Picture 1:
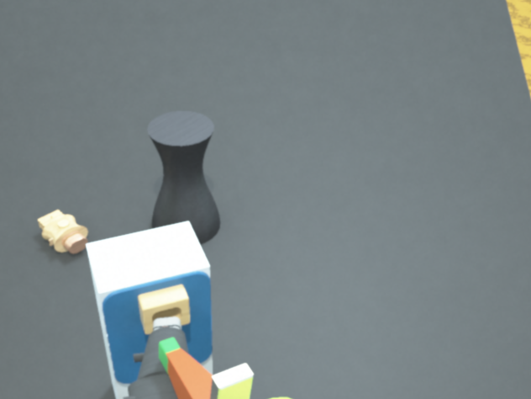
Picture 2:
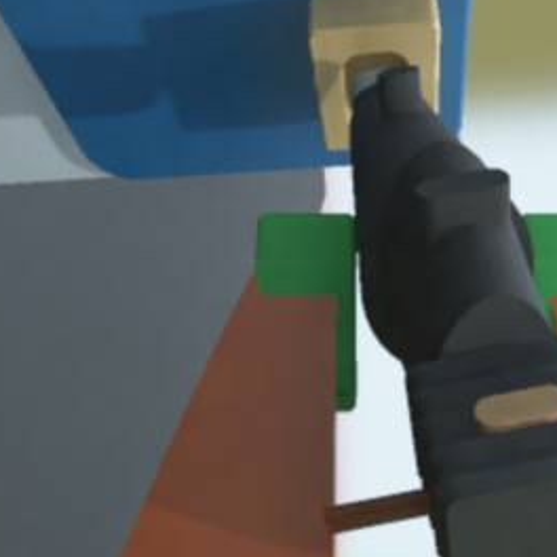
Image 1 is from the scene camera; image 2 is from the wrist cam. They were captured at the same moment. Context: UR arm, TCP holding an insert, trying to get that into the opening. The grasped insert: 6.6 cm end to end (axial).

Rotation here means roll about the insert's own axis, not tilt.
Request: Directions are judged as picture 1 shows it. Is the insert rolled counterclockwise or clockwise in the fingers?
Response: Counterclockwise
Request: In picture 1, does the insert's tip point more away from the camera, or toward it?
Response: Away
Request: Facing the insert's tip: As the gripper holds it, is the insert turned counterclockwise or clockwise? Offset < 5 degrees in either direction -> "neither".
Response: Clockwise
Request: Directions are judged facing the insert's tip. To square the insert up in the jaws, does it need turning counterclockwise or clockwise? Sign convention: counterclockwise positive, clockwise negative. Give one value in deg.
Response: 9
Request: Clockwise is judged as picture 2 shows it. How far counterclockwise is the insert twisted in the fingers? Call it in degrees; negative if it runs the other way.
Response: 9
